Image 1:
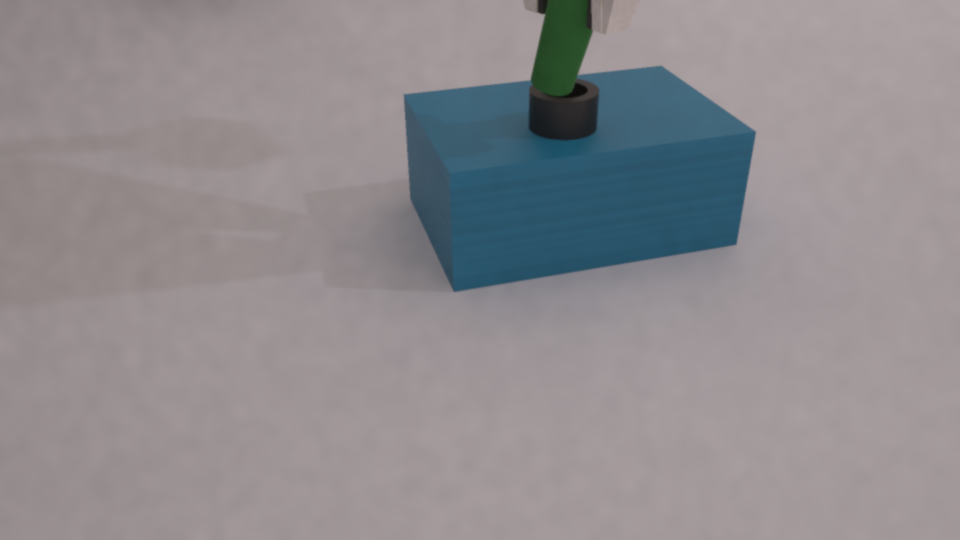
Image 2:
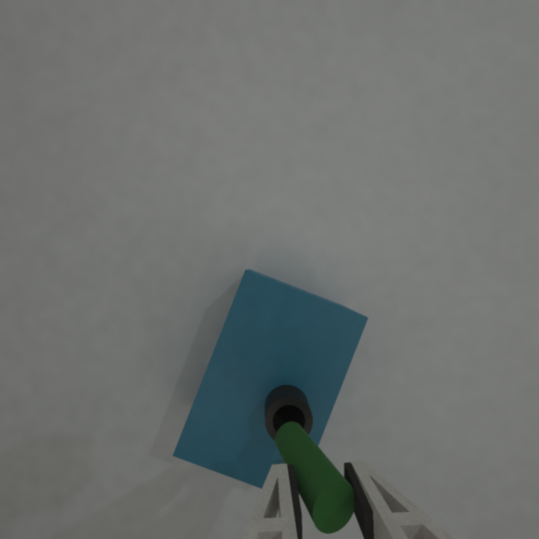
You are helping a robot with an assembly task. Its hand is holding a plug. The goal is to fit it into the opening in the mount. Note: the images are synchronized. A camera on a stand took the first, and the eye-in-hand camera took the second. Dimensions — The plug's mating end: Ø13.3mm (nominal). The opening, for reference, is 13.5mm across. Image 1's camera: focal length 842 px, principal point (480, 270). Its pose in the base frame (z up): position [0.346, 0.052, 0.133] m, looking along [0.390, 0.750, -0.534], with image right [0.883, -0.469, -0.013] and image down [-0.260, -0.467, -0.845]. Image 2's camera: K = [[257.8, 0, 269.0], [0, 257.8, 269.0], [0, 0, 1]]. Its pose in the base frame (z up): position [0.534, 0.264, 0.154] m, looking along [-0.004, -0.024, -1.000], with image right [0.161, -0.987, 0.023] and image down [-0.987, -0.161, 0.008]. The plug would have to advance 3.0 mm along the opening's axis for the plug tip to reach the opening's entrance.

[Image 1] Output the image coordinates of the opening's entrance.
(564, 89)

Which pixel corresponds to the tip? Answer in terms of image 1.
(551, 83)

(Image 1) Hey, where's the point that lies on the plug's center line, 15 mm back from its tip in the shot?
(565, 35)

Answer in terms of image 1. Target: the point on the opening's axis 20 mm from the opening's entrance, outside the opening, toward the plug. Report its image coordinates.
(567, 18)

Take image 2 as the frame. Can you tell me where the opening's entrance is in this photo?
(289, 421)

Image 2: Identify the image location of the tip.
(289, 437)

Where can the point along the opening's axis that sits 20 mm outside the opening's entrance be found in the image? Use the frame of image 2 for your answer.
(294, 456)

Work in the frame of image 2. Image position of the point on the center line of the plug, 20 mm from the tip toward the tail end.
(313, 474)

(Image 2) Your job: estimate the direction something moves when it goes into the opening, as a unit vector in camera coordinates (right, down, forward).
[-0.02, -0.01, 1.00]

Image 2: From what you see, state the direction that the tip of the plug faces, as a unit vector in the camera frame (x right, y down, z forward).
[-0.32, 0.01, 0.95]

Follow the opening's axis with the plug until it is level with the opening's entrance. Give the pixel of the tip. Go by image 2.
(288, 432)

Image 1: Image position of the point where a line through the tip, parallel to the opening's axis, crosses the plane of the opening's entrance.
(551, 93)

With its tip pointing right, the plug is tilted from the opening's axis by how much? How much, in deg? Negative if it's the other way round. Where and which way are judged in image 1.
-12

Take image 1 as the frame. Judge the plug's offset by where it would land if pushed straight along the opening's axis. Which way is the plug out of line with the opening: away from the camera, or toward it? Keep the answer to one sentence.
It is out of line toward the camera.

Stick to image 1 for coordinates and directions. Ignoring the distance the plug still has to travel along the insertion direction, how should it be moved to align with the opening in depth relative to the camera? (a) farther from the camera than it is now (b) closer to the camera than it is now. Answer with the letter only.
a

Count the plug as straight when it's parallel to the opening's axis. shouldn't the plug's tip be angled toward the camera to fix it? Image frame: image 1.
yes
